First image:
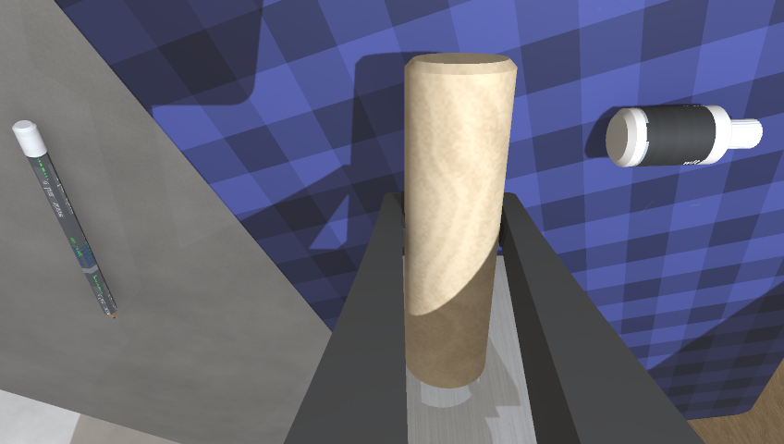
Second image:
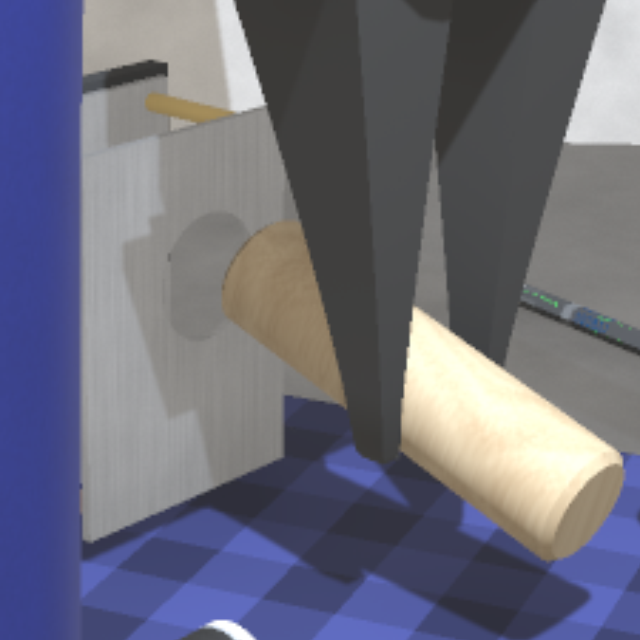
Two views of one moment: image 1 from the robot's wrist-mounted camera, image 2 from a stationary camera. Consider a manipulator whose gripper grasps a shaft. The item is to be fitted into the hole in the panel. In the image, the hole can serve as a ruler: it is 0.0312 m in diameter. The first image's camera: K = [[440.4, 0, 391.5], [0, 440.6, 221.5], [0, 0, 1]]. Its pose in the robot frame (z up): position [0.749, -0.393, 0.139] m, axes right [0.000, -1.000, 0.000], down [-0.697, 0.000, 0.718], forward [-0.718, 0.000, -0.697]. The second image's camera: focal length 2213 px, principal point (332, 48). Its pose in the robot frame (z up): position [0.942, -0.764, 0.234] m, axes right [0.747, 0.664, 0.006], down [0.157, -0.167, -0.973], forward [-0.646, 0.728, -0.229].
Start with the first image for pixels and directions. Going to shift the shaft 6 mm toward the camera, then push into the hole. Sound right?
Not yet. That move goes the wrong way. Swing the shaft's tail end 5 deg right and 18 deg toward the camera, pivoting on its leading end. Shift the shaft 6 mm away from the camera. Then slide it straight in.

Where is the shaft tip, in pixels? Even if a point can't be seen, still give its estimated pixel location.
(444, 361)

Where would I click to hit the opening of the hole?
(439, 366)

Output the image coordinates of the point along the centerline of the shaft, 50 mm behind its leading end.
(451, 233)

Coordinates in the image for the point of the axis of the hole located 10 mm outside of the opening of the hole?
(441, 353)

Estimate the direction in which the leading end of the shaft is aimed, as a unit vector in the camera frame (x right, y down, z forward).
[0.01, 0.89, 0.45]

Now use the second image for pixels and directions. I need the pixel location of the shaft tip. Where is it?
(258, 266)

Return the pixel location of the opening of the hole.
(209, 276)

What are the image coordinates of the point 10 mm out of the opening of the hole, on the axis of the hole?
(239, 285)

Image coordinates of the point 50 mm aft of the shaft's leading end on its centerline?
(417, 384)

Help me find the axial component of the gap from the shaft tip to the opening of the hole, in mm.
16 mm

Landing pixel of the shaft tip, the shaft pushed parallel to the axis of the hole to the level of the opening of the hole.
(209, 251)

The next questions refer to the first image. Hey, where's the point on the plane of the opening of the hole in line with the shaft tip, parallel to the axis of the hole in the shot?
(440, 381)
